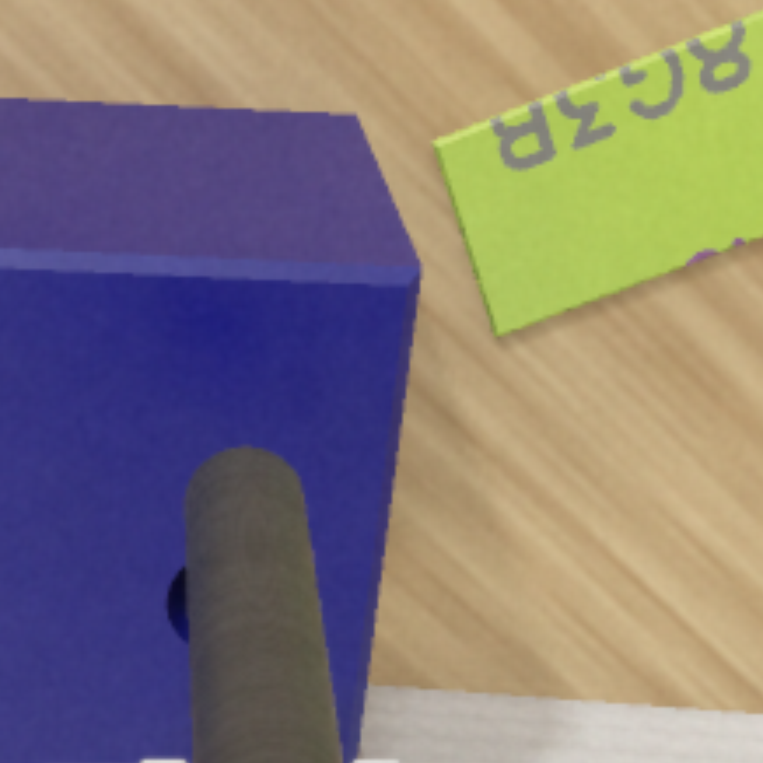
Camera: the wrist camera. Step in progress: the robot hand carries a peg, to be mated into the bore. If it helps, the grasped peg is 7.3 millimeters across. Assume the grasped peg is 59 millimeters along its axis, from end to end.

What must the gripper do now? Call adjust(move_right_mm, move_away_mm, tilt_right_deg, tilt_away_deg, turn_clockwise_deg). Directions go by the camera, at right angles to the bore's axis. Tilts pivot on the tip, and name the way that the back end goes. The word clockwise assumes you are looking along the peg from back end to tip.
adjust(-2.2, 13.5, 2, 0, 0)
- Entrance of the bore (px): (224, 602)
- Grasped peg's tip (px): (244, 502)
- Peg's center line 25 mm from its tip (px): (262, 703)
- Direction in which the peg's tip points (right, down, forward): [0.03, -0.52, 0.85]
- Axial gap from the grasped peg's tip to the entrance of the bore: 14 mm
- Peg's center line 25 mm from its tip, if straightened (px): (279, 703)
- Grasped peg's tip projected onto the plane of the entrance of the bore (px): (228, 415)
